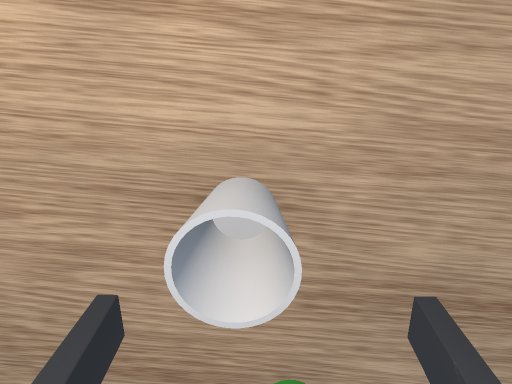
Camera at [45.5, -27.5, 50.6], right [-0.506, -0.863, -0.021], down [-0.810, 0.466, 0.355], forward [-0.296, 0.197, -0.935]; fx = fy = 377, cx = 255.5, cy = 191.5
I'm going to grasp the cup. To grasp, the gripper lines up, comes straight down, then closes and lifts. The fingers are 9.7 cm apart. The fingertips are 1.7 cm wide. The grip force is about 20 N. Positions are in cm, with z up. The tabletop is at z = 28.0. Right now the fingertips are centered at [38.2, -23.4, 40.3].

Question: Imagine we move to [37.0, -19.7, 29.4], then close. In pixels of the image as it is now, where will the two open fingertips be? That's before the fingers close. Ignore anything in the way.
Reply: [147, 238] and [300, 239]

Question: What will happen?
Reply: It's held firmly, and lifts cleanly.

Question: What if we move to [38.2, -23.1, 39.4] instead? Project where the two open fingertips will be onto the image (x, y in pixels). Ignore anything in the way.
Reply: [125, 302] and [395, 303]

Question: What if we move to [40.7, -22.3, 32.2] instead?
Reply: [130, 188] and [316, 188]
